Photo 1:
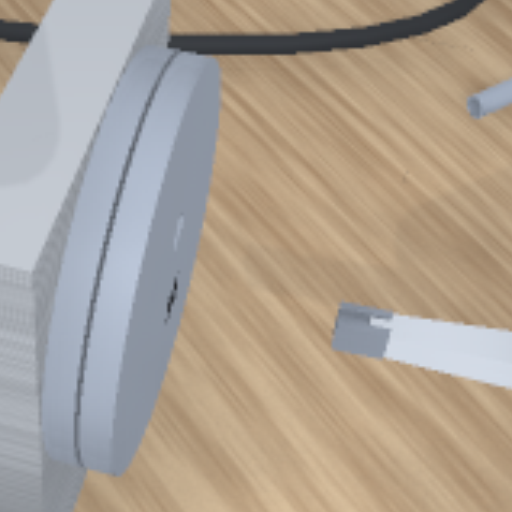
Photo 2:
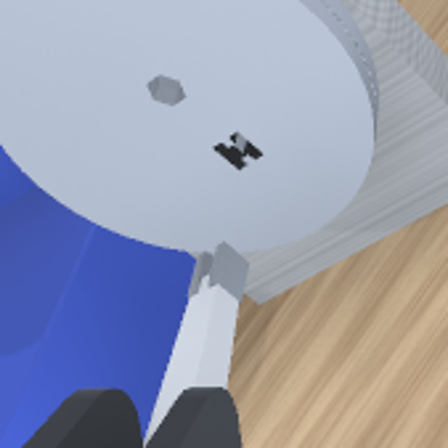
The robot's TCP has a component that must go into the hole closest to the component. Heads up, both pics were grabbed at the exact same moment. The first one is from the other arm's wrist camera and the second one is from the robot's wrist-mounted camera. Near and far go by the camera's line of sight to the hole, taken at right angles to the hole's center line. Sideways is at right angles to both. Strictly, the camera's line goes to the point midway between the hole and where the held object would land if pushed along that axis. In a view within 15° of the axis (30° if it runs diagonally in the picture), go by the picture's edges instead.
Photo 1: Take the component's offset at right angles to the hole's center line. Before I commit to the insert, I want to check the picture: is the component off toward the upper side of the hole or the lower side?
It's off toward the upper side in the picture.
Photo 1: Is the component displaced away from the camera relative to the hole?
Yes
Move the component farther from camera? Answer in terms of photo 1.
No
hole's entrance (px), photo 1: (172, 297)
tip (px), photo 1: (335, 325)
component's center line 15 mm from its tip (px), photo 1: (436, 345)
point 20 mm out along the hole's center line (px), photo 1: (307, 328)
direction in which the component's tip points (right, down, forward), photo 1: [-0.96, -0.19, 0.20]
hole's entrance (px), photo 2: (238, 151)
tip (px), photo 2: (224, 258)
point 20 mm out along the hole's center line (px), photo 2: (214, 242)
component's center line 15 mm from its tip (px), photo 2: (204, 340)
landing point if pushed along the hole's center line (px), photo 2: (251, 147)
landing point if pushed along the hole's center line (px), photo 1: (175, 289)
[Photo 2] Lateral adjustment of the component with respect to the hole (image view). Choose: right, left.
Left
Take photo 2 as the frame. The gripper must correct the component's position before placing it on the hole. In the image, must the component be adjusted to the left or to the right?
To the left
